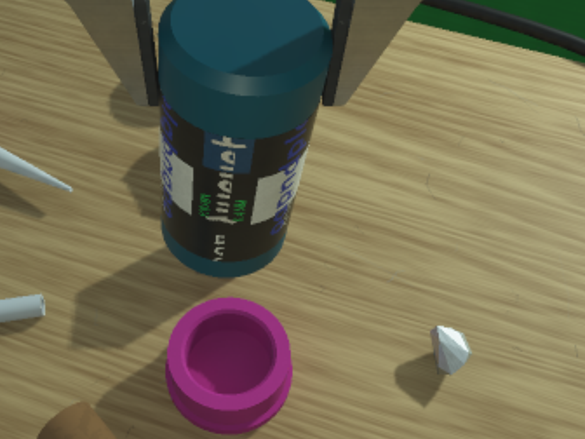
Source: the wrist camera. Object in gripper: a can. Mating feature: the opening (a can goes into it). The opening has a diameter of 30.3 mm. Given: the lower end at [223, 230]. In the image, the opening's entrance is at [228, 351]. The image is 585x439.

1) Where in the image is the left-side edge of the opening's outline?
[184, 351]
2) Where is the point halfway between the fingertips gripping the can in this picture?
[240, 98]
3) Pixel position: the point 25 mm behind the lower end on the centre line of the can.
[231, 155]
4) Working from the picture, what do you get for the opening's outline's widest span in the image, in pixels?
89
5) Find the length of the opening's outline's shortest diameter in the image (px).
81
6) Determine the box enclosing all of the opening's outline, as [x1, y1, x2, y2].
[184, 311, 273, 393]
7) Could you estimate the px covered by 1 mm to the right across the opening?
2.9
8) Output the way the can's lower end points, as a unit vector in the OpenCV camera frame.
[-0.08, 0.49, 0.87]
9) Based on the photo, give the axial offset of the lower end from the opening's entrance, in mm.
76
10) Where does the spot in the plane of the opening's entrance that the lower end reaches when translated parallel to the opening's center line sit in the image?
[224, 358]
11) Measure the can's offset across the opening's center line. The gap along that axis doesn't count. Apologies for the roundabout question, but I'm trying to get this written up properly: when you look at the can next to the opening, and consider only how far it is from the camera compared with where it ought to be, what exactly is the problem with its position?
It's too close to the camera
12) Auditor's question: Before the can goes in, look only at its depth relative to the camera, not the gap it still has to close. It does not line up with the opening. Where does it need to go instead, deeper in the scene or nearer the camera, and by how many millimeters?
Deeper in the scene, 3 mm
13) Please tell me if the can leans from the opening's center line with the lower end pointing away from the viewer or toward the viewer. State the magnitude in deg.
3° toward
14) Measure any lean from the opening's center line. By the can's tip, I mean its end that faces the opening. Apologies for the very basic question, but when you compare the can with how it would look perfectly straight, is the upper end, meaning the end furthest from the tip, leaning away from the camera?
Yes
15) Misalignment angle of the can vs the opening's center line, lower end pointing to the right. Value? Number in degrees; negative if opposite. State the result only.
-4
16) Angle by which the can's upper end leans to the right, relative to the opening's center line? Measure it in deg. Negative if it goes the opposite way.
4
